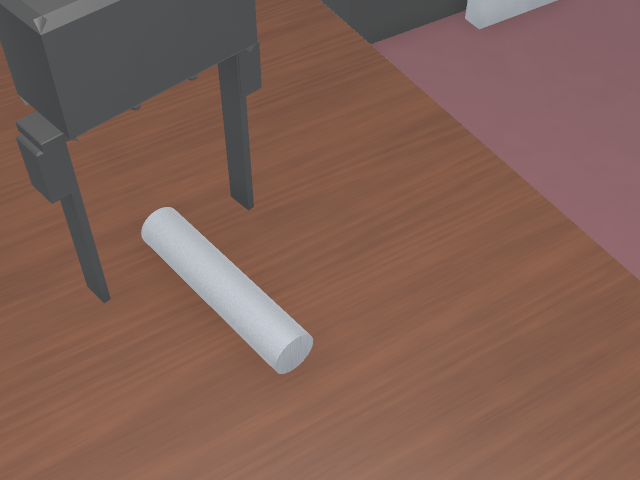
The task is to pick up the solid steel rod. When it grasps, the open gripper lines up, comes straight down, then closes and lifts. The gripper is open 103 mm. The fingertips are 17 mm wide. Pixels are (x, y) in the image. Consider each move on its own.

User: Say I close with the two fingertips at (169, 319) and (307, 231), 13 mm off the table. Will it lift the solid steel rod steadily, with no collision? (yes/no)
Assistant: yes

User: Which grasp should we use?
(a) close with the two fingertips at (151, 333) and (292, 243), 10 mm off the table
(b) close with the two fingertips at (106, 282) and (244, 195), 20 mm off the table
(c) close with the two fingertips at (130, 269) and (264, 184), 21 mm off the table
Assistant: (a)

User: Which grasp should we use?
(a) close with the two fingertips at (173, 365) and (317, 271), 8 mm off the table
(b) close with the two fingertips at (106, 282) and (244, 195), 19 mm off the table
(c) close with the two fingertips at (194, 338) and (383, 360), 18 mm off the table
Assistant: (a)
